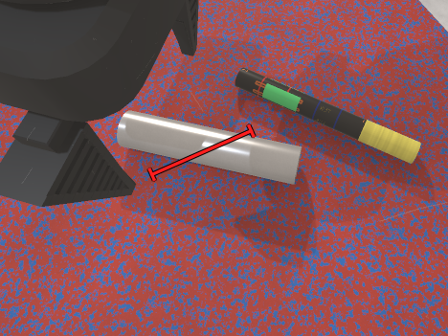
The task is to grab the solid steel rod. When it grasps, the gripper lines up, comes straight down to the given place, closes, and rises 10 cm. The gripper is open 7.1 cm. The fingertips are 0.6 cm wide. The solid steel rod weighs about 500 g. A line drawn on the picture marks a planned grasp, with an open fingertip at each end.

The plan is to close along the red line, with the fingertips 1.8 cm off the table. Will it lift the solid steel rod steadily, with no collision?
No
